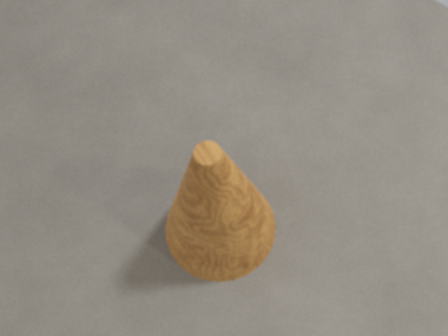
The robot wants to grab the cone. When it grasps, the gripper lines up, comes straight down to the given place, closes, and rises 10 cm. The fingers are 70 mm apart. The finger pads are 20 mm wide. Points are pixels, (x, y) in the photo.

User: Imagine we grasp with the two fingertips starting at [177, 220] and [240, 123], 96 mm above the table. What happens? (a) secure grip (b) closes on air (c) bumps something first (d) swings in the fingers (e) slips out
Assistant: a
